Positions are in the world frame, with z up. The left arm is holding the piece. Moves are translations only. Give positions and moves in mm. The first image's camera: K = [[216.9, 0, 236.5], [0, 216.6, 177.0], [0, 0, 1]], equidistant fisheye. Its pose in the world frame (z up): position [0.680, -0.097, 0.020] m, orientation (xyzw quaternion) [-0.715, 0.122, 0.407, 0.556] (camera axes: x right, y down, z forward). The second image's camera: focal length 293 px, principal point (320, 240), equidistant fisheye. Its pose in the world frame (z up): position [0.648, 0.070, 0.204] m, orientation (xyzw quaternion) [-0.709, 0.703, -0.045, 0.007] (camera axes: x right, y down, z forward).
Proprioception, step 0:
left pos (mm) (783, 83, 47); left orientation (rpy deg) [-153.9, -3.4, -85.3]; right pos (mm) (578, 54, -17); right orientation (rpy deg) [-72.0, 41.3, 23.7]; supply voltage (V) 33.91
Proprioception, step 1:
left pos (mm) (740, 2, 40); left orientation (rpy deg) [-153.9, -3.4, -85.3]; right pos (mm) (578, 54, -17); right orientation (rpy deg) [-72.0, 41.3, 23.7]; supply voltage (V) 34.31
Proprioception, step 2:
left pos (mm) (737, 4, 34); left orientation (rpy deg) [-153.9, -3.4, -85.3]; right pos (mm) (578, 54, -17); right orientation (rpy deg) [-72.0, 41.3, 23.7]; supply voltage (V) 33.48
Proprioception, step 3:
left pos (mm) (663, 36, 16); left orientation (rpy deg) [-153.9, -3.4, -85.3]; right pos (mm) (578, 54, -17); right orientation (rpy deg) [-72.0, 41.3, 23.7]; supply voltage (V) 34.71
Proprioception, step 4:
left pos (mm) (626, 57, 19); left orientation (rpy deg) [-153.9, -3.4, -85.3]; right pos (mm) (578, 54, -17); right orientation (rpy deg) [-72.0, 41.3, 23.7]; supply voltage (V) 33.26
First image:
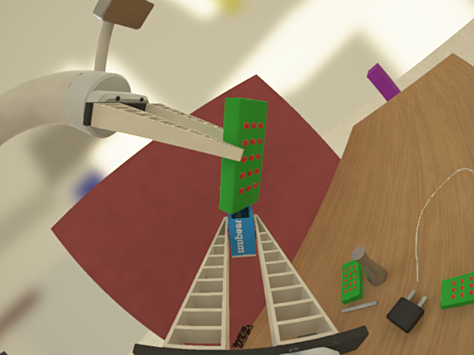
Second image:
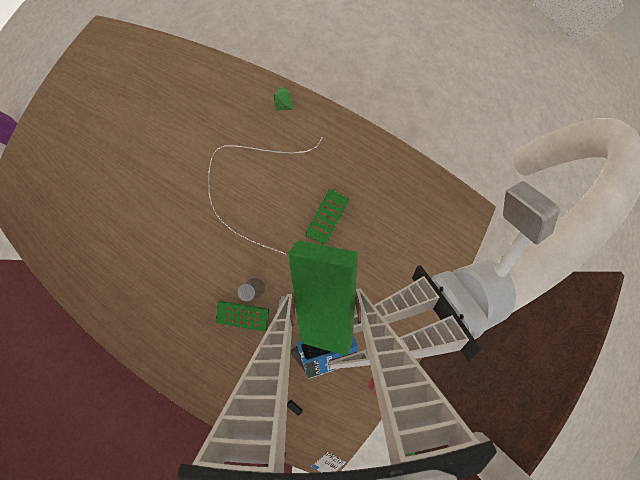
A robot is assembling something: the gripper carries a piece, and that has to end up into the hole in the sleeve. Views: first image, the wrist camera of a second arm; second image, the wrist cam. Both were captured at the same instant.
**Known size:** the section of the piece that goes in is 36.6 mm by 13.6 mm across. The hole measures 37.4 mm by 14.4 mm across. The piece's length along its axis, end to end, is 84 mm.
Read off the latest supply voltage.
33.26 V

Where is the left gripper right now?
(626, 57, 19)
